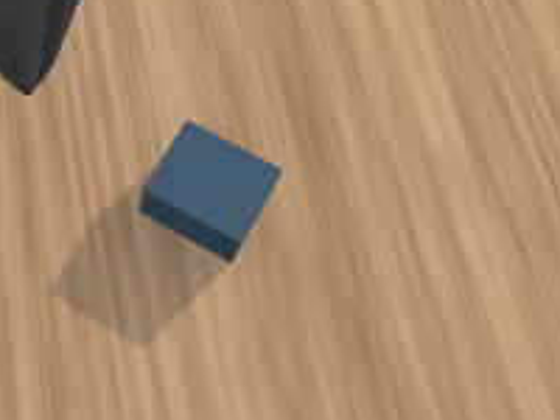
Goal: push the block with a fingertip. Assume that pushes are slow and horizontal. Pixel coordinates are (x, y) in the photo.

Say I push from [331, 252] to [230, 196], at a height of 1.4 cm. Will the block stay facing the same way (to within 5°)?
Yes
